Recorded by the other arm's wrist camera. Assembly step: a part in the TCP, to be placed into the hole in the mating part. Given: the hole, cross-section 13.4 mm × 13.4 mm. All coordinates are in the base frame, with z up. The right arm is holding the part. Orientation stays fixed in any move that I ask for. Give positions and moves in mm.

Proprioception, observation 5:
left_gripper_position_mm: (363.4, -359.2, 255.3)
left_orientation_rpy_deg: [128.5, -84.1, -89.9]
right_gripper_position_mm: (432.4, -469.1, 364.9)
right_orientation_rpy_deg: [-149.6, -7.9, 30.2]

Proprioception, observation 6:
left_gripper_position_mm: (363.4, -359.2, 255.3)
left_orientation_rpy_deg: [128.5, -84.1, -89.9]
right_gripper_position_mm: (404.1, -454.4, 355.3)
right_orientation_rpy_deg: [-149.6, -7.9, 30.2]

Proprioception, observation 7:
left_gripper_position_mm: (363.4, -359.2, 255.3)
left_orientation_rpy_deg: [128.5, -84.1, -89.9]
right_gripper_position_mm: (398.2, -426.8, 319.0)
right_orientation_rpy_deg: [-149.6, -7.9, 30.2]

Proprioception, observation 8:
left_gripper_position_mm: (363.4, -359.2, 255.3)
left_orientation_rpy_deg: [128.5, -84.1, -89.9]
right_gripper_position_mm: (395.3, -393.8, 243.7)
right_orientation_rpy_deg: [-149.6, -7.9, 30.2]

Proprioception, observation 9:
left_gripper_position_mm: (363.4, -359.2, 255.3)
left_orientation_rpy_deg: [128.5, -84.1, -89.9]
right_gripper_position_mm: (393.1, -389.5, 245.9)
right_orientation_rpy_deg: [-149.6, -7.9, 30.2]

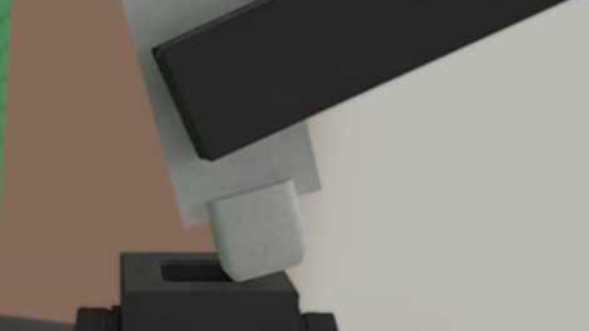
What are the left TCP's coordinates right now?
(363.4, -359.2, 255.3)
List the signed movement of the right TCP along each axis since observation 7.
(-5.1, 37.3, -73.1)
